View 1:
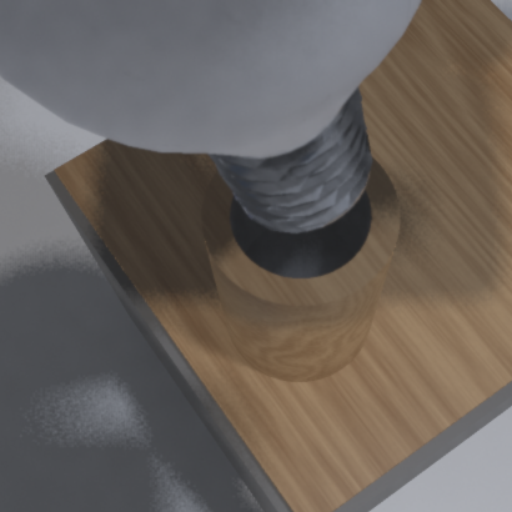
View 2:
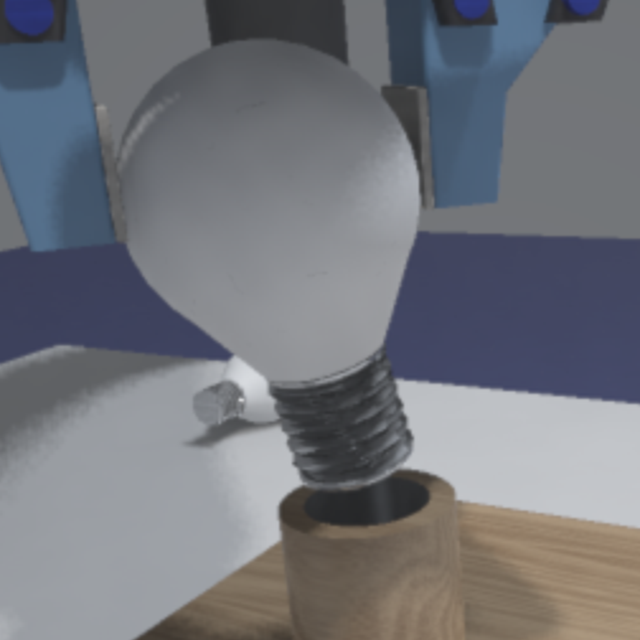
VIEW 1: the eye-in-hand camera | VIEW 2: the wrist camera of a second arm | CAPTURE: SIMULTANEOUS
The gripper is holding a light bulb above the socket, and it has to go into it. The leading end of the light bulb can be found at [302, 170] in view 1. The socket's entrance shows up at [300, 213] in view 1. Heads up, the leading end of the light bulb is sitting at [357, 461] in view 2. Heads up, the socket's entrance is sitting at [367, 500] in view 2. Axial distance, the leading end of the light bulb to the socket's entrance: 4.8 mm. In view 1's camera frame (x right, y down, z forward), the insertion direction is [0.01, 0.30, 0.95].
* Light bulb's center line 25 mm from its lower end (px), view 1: [239, 12]
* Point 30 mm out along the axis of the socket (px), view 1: [305, 21]
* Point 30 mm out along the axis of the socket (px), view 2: [347, 286]
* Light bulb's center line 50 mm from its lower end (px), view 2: [240, 101]
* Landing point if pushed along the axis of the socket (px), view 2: [360, 493]
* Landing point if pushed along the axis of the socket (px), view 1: [301, 192]
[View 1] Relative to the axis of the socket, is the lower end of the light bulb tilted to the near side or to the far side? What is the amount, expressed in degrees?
Far side, 3°
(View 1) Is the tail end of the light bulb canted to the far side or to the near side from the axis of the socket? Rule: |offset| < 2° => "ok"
Near side
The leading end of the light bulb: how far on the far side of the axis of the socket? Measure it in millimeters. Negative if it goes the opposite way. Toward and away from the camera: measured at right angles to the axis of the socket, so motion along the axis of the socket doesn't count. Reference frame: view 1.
3.0
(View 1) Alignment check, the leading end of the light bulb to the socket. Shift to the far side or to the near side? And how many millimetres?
Near side, 3.0 mm
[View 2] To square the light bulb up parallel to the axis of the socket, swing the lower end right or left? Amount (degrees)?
Left, 11°
